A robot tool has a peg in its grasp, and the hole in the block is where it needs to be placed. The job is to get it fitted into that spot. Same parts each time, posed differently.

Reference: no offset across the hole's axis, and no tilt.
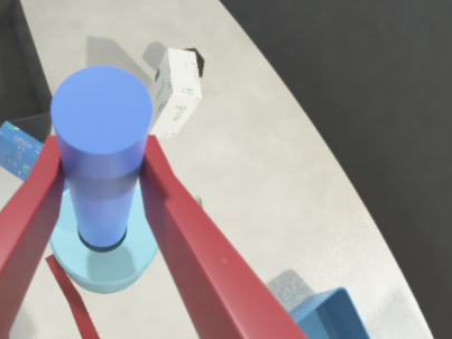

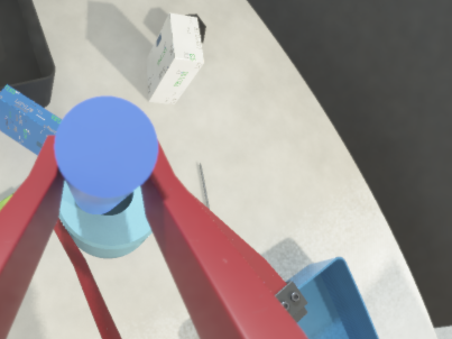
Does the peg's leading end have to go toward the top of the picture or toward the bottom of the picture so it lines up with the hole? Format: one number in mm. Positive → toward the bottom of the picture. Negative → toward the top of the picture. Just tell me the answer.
-0.7
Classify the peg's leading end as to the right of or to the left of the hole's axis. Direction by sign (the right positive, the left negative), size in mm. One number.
-6.2
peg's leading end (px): [96, 191]

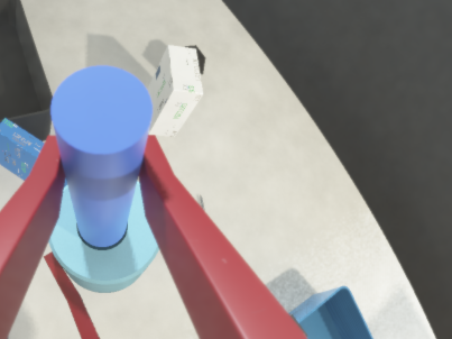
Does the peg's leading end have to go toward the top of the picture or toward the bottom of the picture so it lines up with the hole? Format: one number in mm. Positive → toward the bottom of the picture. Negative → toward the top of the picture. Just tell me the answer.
-0.1
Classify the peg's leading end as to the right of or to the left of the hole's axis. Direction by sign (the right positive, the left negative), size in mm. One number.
0.0
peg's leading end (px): [102, 223]

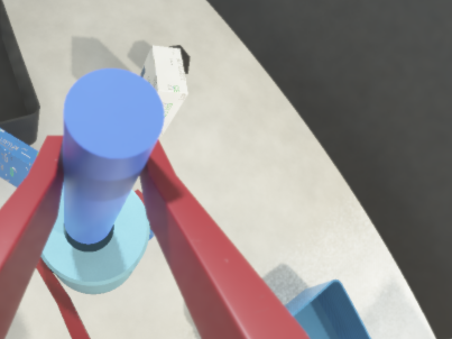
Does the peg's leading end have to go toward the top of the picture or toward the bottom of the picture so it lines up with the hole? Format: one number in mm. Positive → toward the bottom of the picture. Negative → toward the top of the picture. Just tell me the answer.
1.9
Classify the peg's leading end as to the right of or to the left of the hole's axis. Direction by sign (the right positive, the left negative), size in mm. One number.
-0.1
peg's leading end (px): [88, 220]

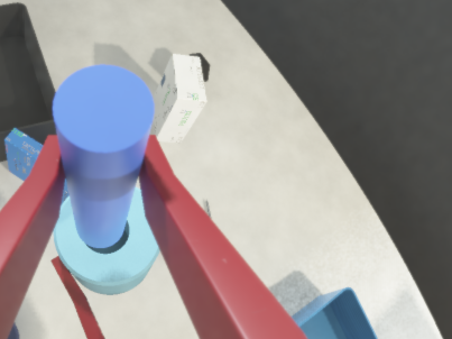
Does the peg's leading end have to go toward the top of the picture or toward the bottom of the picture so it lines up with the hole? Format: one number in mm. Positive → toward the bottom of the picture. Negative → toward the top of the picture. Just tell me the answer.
-1.4
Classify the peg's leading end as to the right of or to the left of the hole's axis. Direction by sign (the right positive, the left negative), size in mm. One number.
-2.1
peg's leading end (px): [100, 224]

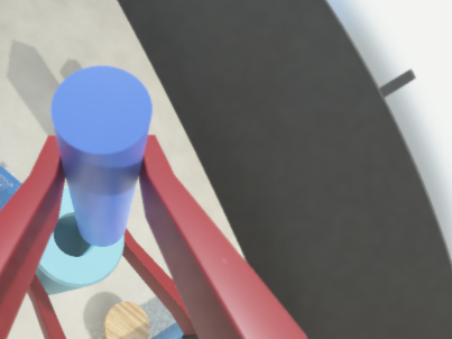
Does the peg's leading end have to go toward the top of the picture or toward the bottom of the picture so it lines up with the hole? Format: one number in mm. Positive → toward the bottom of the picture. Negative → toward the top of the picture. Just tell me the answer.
-1.5
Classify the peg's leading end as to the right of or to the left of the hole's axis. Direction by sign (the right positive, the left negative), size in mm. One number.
2.2
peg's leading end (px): [102, 223]

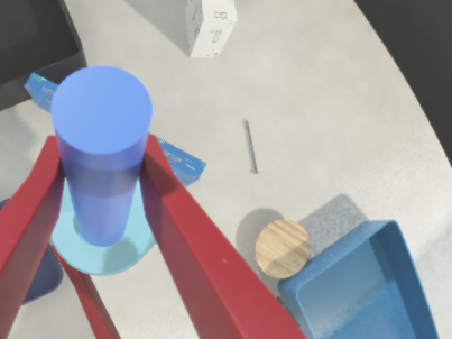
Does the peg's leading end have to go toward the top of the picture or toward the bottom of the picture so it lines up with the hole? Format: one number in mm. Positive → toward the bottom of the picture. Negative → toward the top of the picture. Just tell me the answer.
0.1
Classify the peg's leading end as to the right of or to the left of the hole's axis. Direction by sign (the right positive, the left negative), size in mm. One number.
6.6
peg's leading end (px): [102, 223]
